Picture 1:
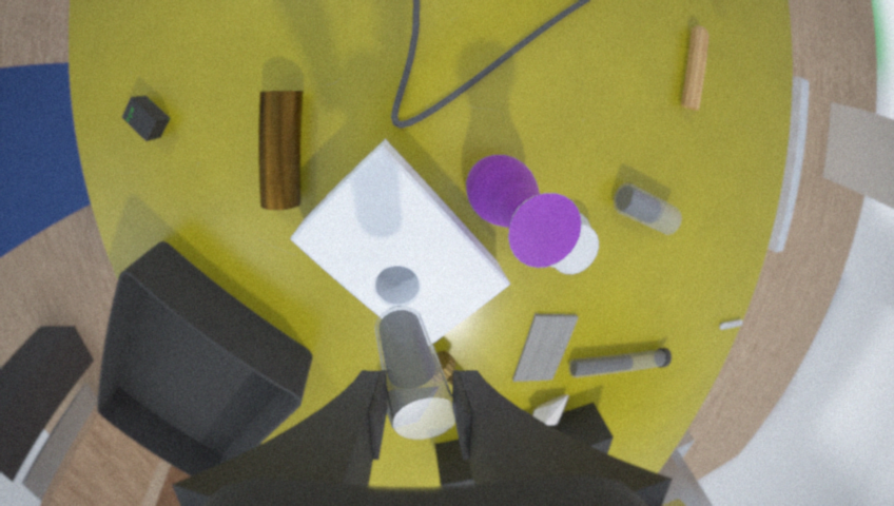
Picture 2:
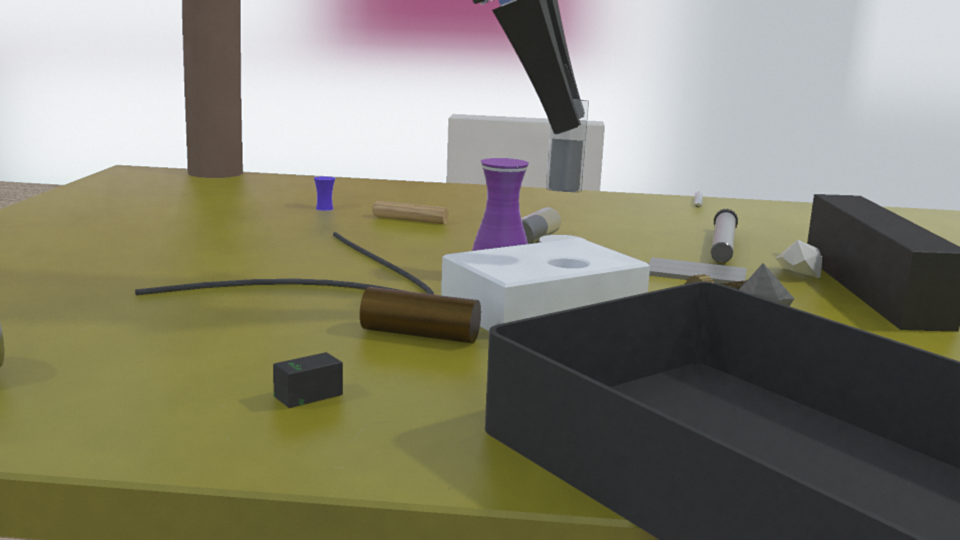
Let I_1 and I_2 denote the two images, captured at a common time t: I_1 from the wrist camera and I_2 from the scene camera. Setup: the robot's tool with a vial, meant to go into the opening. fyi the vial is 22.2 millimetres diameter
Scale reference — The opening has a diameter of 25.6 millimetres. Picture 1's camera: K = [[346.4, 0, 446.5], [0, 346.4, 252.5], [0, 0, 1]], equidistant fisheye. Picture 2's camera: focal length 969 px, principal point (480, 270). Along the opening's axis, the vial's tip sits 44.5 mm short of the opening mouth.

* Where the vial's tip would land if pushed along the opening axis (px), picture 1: (398, 277)
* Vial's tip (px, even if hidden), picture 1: (399, 324)
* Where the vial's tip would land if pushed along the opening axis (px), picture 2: (559, 261)
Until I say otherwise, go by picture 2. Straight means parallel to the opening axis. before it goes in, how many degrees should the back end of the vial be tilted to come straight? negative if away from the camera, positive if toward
+8.2°
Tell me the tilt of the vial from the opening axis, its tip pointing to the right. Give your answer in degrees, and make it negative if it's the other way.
-0.7
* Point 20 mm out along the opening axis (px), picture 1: (397, 305)
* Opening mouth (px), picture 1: (397, 286)
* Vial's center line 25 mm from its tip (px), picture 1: (409, 361)
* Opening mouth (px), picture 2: (568, 262)
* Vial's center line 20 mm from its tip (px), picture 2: (566, 157)
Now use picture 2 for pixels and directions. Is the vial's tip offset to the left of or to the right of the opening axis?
Left
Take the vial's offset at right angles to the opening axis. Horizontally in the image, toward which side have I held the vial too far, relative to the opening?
The left.
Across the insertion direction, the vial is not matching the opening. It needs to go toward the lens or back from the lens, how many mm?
Toward the lens, 1.1 mm.
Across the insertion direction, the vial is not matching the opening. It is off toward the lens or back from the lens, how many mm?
Back from the lens, 1.1 mm.
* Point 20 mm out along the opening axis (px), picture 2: (570, 231)
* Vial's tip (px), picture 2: (563, 190)
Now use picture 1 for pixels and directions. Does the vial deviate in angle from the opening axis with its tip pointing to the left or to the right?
Left
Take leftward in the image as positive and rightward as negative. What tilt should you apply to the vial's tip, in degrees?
-8.2°
